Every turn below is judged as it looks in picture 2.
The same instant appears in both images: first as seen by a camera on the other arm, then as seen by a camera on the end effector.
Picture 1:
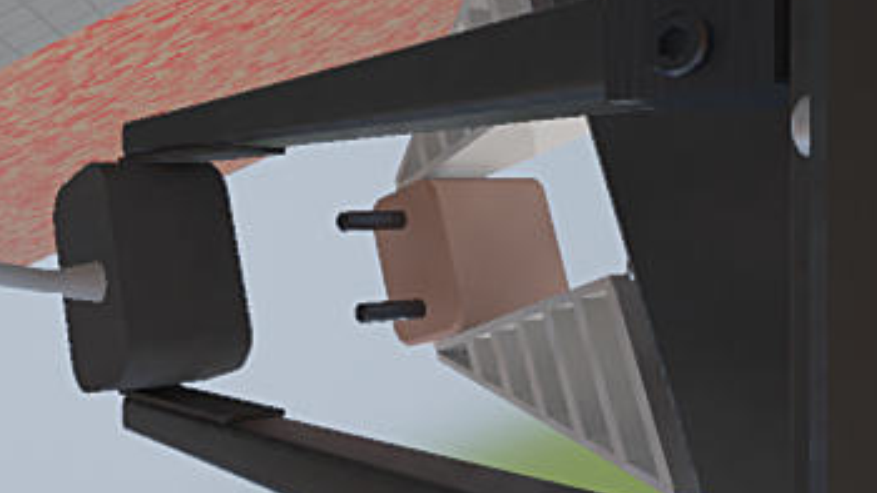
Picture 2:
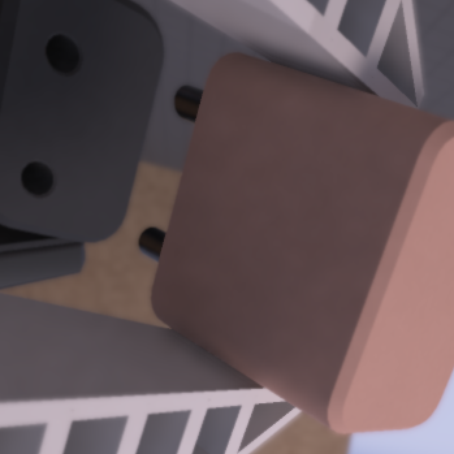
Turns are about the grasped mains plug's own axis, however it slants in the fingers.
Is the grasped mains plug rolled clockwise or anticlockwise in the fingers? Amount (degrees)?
anticlockwise, 2°
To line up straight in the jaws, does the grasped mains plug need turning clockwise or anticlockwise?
clockwise
